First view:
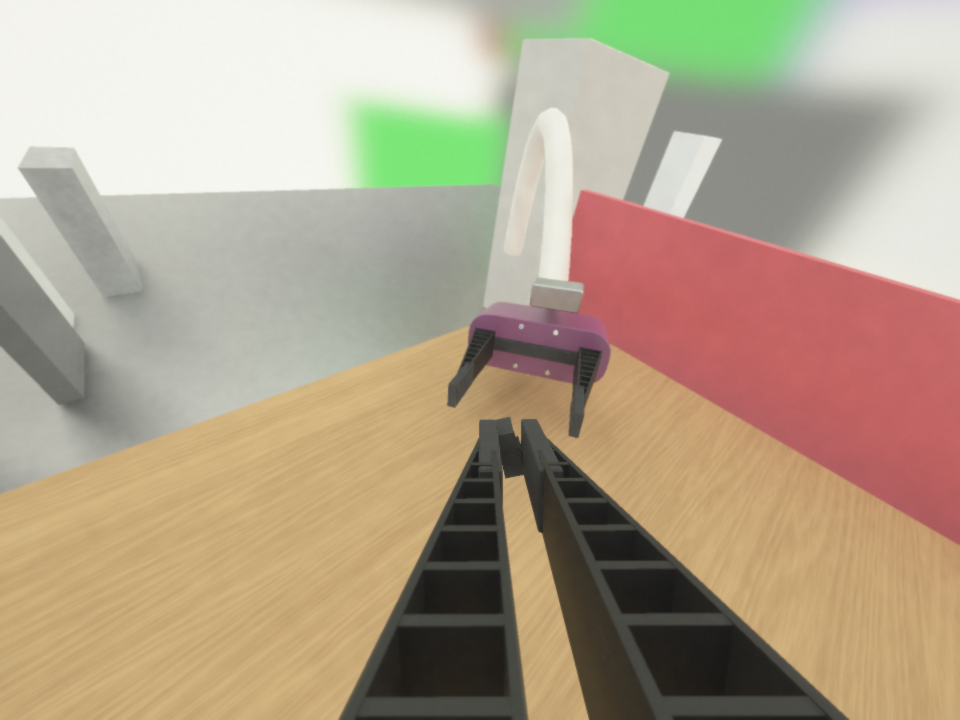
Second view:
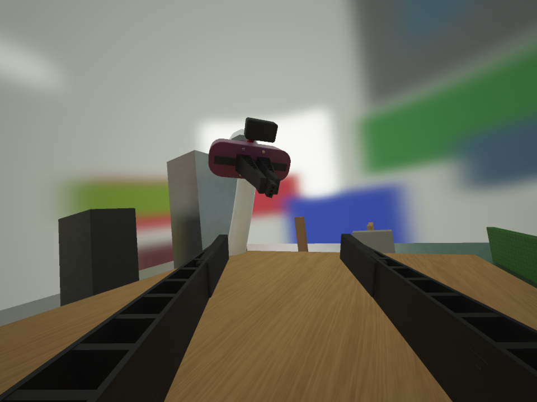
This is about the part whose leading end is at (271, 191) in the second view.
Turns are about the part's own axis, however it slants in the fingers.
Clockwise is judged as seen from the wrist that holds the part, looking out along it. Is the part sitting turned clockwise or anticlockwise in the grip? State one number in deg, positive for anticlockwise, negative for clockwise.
13

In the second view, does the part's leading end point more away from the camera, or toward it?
Toward
